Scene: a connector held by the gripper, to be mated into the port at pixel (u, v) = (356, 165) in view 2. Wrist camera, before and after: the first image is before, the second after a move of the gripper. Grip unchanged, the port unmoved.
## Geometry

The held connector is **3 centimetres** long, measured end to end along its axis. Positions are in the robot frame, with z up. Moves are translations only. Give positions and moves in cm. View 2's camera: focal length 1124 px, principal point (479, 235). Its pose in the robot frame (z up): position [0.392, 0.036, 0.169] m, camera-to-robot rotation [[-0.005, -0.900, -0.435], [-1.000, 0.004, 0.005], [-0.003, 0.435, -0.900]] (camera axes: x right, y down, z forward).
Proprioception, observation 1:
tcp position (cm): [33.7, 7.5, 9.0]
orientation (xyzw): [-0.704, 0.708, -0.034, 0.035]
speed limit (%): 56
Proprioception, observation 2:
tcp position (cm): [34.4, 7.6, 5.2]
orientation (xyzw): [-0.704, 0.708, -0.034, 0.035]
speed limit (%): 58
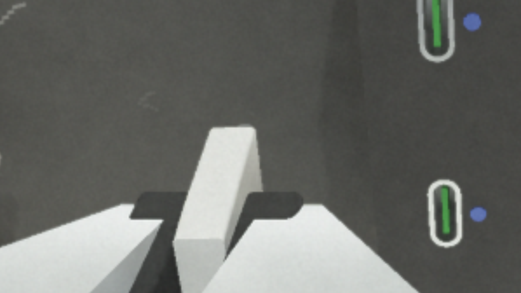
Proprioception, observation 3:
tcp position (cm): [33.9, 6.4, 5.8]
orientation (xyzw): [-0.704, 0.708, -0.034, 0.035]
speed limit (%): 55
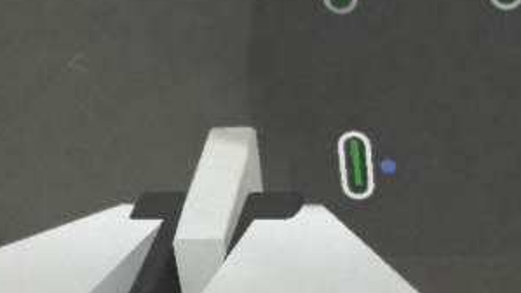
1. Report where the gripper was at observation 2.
[34.4, 7.6, 5.2]
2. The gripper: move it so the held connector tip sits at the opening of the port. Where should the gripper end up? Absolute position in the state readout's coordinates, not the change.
[33.3, 5.2, 4.9]
